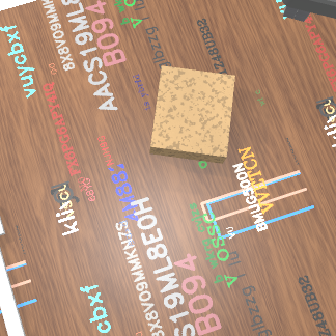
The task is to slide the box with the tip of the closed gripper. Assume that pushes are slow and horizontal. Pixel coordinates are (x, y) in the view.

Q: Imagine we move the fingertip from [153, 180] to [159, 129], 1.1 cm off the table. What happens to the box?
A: It slides, and turns clockwise by about 20° (seen from above).
